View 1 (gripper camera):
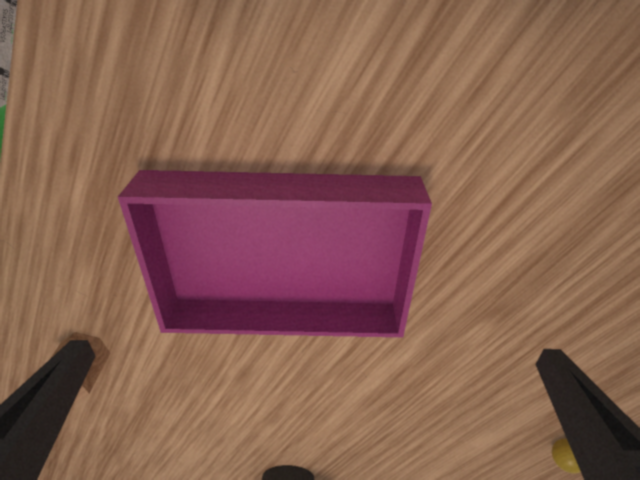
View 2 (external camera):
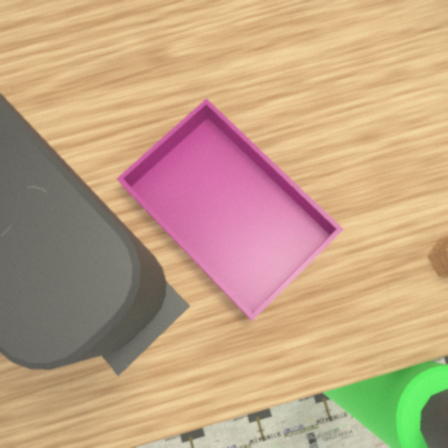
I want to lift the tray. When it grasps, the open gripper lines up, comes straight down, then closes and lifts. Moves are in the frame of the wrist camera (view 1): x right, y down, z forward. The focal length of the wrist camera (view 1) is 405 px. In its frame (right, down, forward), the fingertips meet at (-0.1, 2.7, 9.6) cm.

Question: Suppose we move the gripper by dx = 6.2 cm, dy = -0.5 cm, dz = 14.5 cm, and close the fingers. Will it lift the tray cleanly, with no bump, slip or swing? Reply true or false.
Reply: false

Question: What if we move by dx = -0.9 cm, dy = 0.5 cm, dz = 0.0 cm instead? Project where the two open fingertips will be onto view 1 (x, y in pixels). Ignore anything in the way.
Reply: (55, 370) and (502, 378)

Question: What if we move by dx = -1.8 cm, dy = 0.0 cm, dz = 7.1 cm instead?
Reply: (145, 302) and (402, 307)

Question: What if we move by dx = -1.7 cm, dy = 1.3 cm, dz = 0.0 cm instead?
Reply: (18, 401) and (465, 409)
